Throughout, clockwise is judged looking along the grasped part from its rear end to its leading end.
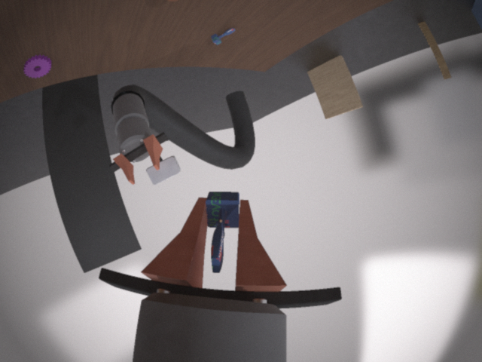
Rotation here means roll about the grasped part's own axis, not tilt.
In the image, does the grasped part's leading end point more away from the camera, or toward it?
away
